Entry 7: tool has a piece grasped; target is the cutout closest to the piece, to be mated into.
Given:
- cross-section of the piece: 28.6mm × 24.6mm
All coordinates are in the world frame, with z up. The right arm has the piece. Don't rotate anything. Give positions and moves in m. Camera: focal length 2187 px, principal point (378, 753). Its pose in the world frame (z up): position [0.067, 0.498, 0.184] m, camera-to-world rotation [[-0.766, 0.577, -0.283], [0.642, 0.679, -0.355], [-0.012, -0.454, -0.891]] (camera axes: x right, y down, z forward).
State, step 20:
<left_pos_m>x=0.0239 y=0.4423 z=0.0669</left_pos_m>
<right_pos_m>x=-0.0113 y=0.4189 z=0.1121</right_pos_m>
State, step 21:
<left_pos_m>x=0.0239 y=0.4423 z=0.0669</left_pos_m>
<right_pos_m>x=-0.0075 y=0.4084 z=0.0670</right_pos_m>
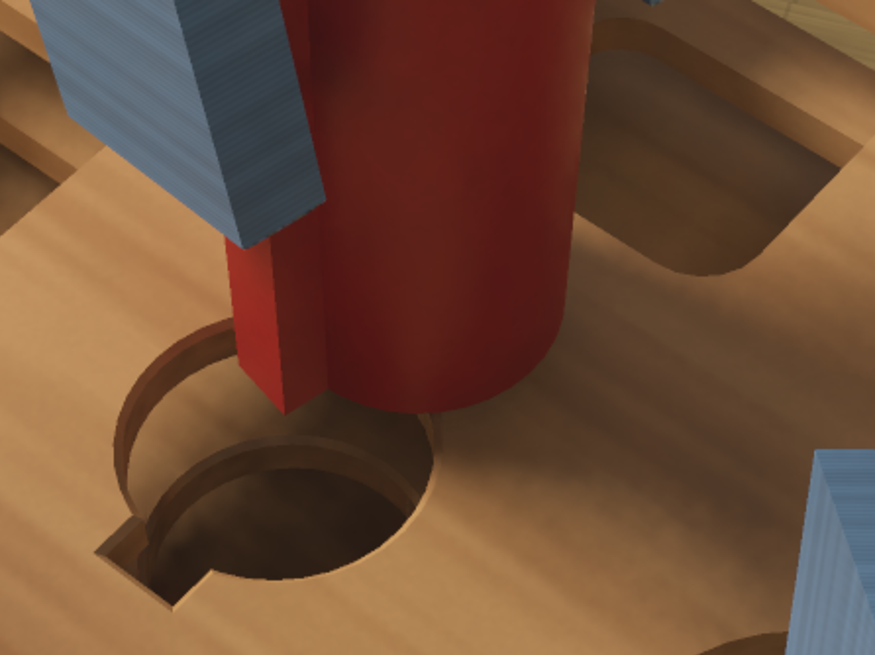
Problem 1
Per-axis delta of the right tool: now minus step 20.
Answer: x=0.0038 y=-0.0105 z=-0.0451

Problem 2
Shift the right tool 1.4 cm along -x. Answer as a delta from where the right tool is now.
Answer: x=-0.0140 y=0.0000 z=0.0000
